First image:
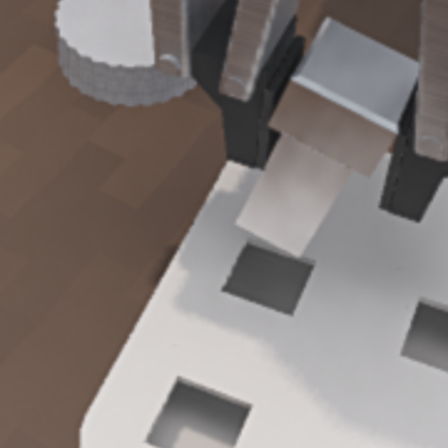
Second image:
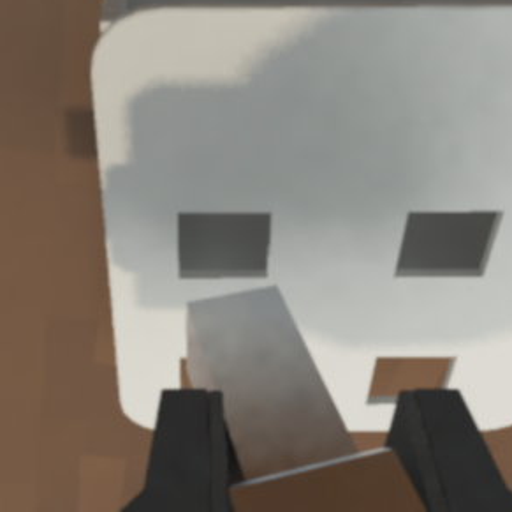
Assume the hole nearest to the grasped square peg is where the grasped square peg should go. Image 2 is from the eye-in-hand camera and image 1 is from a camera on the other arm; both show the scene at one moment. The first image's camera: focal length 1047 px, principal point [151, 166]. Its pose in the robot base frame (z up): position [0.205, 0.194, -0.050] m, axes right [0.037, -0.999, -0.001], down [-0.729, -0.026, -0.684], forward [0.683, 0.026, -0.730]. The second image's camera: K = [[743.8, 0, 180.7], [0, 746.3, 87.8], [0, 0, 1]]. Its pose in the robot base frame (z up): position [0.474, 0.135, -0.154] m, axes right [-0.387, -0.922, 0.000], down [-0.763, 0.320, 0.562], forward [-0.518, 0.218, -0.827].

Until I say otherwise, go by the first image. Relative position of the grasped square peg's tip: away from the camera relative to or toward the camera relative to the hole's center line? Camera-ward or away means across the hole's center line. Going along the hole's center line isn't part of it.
Away

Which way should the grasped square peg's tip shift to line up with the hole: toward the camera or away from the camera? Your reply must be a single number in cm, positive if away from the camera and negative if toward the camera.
-0.15

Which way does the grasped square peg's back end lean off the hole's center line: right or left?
Right

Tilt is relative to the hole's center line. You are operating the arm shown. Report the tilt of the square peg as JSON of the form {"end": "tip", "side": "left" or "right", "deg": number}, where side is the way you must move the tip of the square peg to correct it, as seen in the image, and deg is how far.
{"end": "tip", "side": "right", "deg": 15}

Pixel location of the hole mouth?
[269, 275]

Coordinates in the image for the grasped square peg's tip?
[278, 218]

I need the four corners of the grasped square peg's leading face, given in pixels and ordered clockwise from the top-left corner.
[259, 180], [320, 212], [298, 258], [235, 224]

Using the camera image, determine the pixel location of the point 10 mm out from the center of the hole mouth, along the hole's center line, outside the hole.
[272, 251]

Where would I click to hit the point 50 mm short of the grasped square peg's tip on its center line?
[361, 72]

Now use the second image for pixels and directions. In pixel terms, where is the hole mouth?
[224, 246]

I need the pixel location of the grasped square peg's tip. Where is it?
[230, 325]

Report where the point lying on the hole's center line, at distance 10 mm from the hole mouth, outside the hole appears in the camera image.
[226, 284]

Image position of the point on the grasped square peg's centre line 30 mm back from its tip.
[290, 479]

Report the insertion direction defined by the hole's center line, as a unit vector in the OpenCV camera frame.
[0.00, -0.56, 0.83]

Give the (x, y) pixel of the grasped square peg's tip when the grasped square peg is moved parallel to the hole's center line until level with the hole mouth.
[224, 241]

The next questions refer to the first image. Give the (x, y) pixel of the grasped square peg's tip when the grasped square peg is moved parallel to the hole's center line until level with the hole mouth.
[271, 271]
